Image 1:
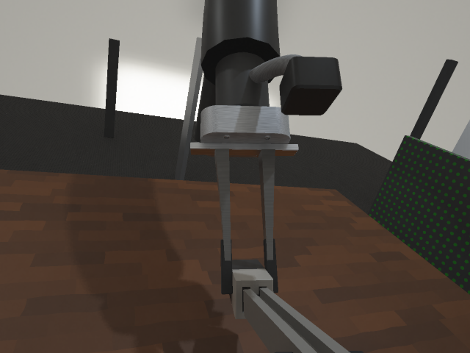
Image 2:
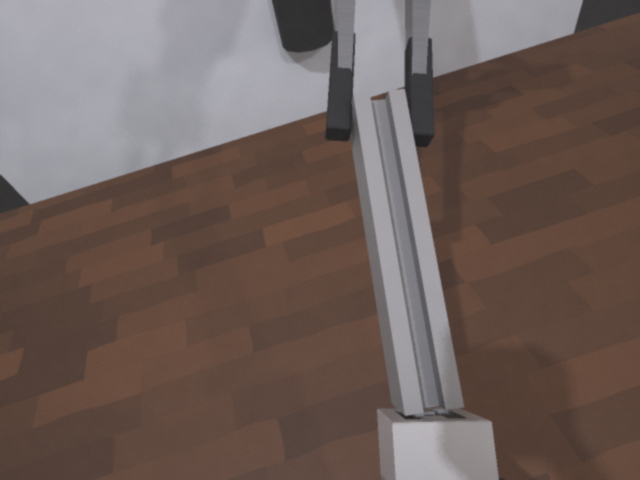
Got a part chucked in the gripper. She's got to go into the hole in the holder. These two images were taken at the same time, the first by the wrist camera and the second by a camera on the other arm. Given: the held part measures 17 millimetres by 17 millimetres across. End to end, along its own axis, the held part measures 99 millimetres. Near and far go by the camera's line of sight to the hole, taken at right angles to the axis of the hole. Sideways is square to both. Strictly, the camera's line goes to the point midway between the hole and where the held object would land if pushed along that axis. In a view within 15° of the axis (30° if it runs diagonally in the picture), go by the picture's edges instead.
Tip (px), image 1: [255, 301]
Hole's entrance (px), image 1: [254, 299]
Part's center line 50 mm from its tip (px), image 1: [282, 330]
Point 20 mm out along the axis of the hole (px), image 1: [260, 311]
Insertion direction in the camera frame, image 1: [-0.09, 0.04, 1.00]
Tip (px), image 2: [425, 405]
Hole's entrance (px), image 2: [428, 414]
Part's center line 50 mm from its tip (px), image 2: [397, 242]
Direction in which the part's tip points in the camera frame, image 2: [0.13, 0.97, -0.18]
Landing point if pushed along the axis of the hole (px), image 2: [426, 413]
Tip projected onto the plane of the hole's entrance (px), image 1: [255, 300]

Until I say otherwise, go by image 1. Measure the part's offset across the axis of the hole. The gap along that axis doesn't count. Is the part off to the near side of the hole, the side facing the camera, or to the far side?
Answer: far

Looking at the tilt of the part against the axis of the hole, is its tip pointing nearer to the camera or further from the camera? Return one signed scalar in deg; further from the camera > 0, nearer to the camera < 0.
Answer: 1

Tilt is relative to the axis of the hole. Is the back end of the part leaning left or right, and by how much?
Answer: Right, 7°

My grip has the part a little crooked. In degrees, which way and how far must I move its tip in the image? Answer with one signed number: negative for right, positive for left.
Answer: -7°

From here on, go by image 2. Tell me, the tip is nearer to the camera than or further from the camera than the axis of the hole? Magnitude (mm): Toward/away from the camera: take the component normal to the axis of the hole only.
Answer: Further, 0.5 mm
